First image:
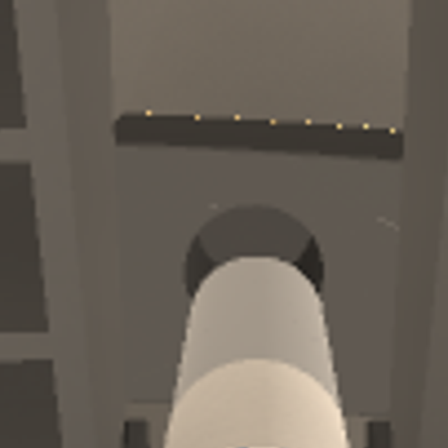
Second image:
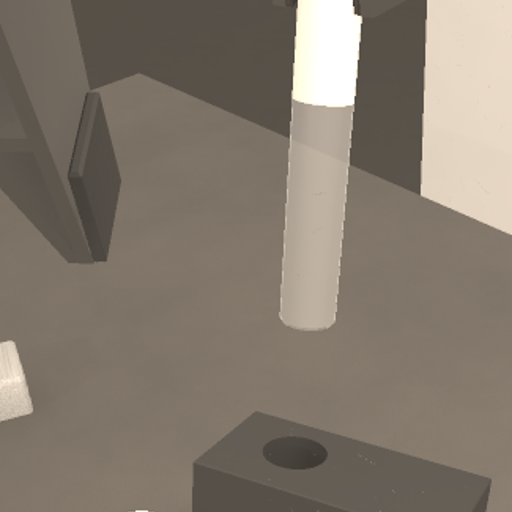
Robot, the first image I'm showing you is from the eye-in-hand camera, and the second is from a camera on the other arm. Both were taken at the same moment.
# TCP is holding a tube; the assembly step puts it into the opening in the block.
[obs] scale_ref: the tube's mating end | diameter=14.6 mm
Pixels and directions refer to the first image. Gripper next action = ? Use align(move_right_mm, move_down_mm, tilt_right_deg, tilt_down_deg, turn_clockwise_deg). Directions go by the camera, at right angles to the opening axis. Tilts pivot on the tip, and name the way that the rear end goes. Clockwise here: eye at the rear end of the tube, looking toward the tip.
align(-0.4, 1.2, 0, 0, 0)
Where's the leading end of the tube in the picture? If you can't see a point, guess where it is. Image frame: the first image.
(256,318)
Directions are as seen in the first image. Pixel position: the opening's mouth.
(253,272)
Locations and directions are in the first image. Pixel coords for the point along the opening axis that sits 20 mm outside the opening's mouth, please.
(253,298)
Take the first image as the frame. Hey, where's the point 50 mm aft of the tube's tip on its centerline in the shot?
(256,427)
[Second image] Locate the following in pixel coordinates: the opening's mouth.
(295,452)
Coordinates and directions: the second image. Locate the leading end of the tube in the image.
(307,320)
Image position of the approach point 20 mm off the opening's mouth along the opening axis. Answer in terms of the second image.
(299,388)
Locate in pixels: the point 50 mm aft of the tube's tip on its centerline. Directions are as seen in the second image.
(321,126)
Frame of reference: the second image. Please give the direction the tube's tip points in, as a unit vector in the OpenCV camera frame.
[-0.09, 0.88, 0.46]
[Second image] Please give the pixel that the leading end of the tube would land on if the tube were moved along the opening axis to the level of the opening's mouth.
(298,450)
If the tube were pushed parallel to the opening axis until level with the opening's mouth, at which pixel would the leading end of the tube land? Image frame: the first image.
(256,263)
